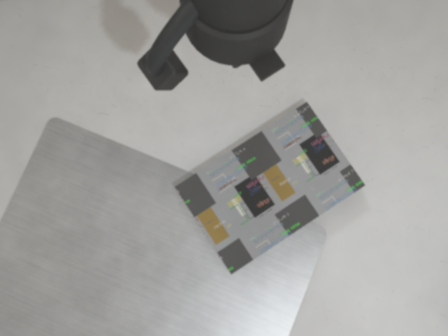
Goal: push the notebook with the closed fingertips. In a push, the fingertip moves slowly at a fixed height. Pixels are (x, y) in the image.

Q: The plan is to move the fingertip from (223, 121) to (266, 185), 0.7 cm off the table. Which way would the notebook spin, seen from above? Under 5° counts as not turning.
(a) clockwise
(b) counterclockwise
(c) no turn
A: c
